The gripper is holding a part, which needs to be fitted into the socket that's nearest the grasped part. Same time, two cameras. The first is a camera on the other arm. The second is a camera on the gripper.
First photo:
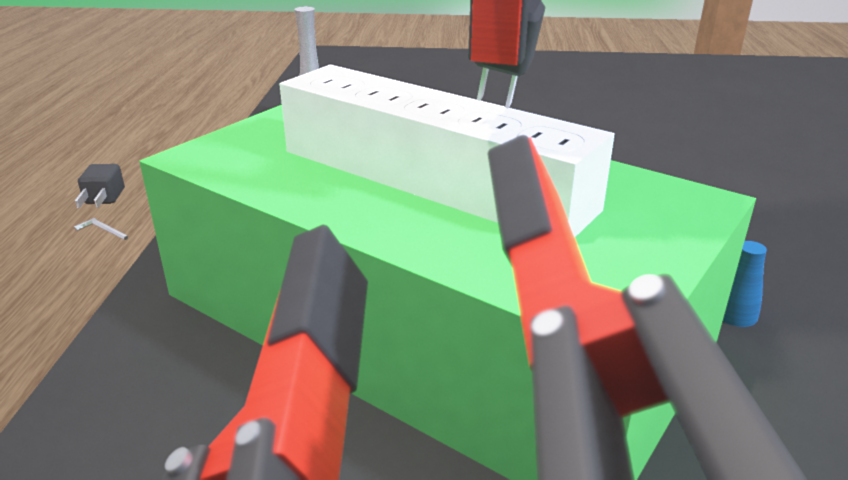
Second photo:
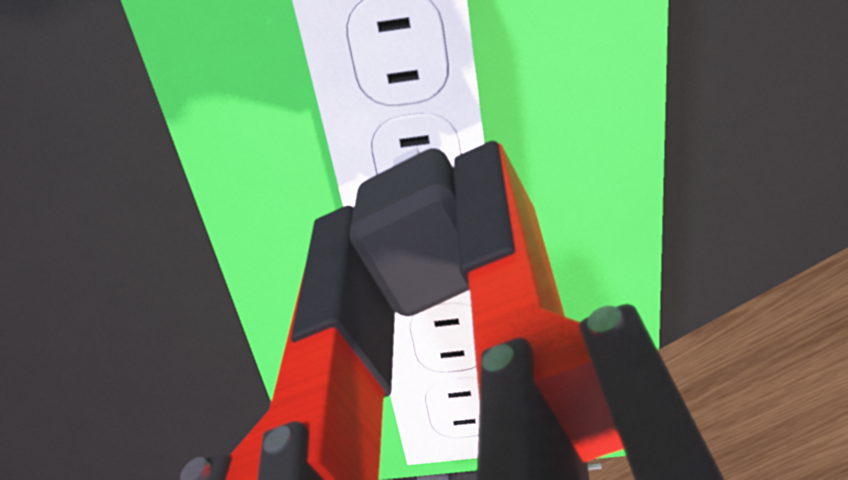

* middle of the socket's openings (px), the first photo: [489, 122]
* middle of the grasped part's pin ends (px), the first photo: [494, 102]
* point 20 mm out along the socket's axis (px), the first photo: [491, 78]
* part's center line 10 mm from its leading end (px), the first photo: [498, 81]
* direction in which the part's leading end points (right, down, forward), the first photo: [-0.13, 0.77, 0.63]
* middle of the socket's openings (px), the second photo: [418, 163]
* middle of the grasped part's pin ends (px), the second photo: [419, 177]
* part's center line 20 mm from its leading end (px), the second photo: [420, 208]
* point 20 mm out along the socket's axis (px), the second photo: [417, 207]
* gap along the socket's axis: 10.2 mm
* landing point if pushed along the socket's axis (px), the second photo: [419, 156]
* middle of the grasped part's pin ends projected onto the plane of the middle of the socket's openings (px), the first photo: [492, 124]
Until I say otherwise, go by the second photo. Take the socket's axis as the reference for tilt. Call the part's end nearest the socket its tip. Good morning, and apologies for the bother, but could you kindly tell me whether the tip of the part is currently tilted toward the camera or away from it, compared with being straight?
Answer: Away
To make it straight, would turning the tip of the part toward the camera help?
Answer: Yes
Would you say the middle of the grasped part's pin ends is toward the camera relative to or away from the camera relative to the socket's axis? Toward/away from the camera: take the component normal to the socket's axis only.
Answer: toward
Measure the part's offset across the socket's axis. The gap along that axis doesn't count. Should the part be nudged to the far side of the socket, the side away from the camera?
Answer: Yes
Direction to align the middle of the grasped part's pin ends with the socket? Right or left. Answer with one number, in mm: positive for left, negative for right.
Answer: 0.2
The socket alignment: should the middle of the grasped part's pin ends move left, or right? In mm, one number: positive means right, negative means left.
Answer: -0.2
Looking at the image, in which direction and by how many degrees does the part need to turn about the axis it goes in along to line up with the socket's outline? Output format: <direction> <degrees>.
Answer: clockwise 19
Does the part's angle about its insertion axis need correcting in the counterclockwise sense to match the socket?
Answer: No.
